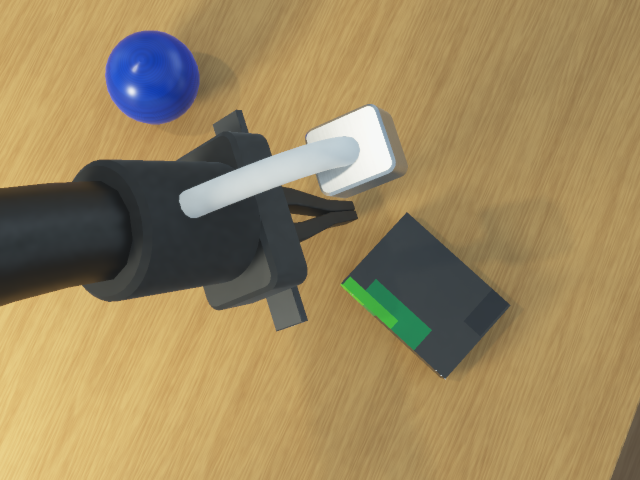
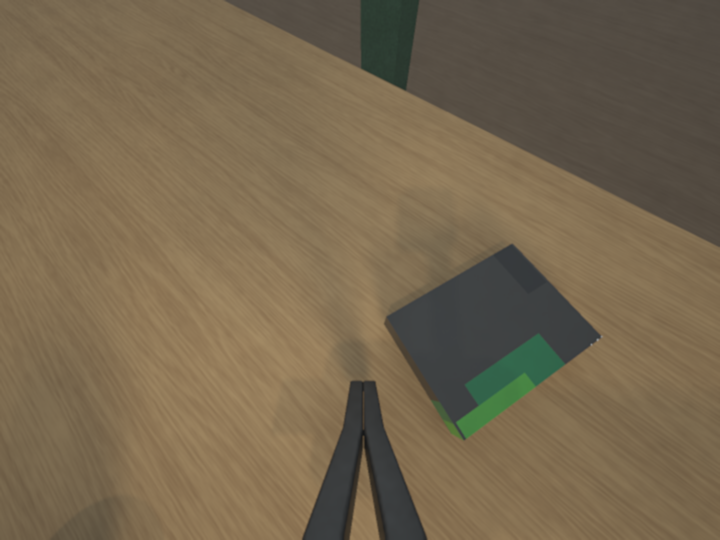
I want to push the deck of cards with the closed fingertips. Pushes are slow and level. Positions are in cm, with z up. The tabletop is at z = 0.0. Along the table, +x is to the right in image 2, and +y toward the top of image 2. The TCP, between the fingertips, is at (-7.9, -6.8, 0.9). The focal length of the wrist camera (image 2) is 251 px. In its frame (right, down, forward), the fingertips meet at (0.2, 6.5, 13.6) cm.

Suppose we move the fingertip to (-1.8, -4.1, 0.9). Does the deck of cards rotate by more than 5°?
No.

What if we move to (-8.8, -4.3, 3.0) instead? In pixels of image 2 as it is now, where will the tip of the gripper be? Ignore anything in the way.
(343, 336)

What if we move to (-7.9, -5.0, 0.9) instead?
(362, 355)

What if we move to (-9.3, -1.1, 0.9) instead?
(339, 291)
